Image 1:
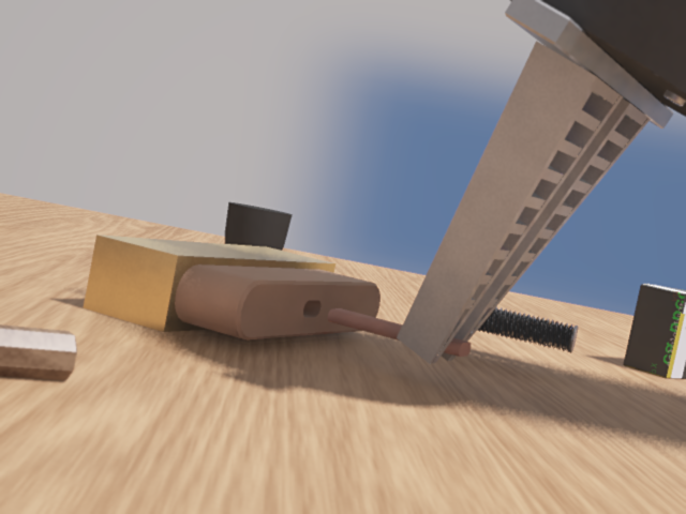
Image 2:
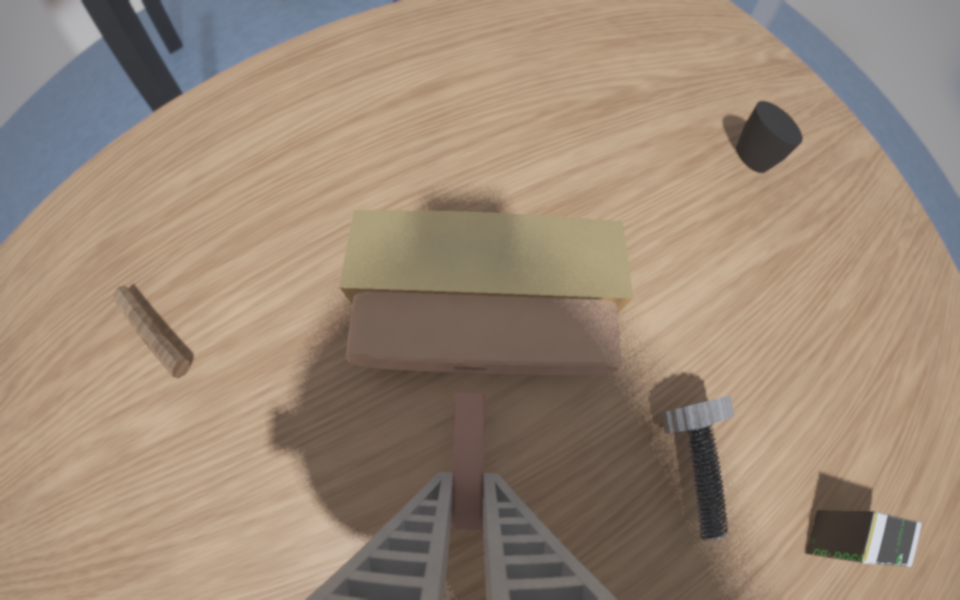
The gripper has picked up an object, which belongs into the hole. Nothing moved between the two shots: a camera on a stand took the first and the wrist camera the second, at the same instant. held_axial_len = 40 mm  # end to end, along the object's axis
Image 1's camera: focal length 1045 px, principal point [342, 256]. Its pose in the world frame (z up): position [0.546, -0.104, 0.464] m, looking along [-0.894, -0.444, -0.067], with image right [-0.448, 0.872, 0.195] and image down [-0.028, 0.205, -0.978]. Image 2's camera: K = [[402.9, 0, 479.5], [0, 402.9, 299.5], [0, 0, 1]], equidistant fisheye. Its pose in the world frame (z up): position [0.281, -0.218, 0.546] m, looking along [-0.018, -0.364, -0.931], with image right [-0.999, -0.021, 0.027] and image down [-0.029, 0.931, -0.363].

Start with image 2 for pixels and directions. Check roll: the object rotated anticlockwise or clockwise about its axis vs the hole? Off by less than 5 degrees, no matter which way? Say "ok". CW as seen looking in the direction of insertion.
ok
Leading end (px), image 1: [335, 315]
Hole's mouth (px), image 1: [312, 308]
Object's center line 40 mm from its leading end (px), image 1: [465, 349]
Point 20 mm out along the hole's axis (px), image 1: [373, 325]
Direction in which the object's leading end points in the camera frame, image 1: [-0.87, -0.20, 0.44]
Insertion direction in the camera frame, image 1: [-0.87, -0.20, 0.45]
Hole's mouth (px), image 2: [471, 368]
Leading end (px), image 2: [470, 393]
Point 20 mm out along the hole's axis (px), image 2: [468, 435]
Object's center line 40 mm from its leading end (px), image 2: [466, 528]
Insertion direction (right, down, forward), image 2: [0.03, -0.93, 0.36]
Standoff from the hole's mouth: 7.6 mm
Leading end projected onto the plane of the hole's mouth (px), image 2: [471, 368]
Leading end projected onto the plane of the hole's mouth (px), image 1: [312, 309]
